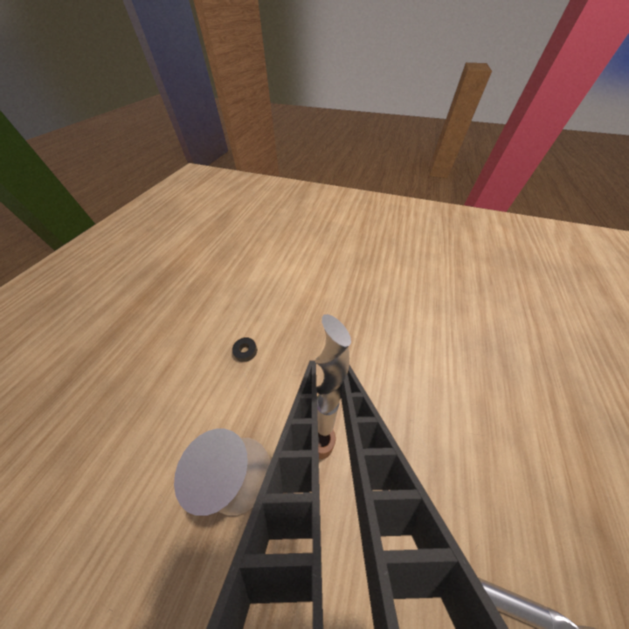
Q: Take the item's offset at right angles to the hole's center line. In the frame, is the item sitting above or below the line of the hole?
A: Above
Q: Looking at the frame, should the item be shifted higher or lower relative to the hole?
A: Lower
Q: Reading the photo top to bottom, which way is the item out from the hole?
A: Toward the top
